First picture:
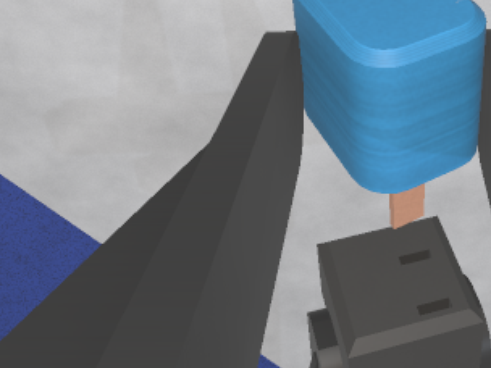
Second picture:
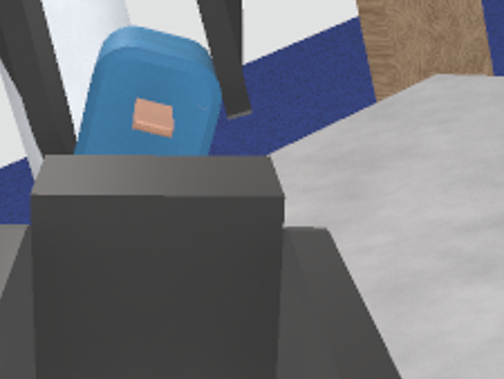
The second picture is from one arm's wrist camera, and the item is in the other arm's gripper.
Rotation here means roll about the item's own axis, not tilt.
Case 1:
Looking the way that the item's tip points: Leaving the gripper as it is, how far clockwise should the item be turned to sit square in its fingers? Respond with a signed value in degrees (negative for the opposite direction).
29

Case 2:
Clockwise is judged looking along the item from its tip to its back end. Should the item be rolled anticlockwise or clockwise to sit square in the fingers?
anticlockwise

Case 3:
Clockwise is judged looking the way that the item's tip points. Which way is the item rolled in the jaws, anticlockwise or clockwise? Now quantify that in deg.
anticlockwise, 29°

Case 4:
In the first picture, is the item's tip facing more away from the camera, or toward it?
away
